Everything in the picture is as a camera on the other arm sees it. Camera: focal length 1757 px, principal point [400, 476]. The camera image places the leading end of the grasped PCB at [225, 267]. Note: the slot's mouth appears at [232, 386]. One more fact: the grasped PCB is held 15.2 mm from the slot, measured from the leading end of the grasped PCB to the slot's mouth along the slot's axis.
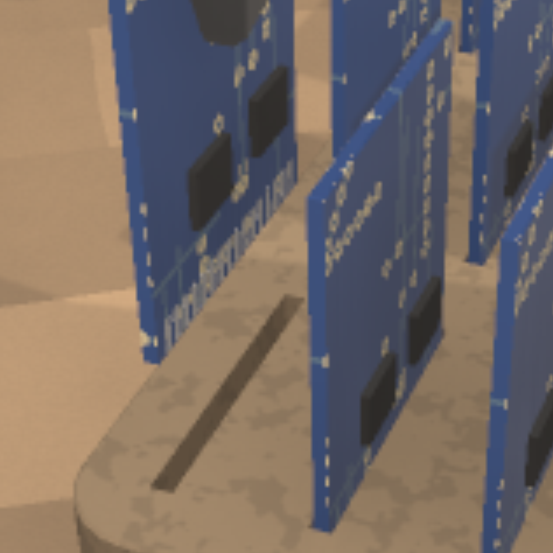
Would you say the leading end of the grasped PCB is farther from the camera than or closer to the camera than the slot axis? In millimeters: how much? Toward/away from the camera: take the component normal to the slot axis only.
0 mm

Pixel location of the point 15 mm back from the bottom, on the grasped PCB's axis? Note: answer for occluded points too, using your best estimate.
[218, 136]

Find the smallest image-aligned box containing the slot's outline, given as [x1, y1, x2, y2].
[149, 294, 305, 493]

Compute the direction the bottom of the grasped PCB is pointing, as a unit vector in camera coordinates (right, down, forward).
[-0.02, 0.75, 0.66]

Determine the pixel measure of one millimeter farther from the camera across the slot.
5.8

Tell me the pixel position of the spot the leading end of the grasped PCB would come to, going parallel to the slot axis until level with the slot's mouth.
[233, 386]

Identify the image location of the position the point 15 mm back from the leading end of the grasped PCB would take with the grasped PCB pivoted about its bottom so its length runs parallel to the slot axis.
[217, 136]
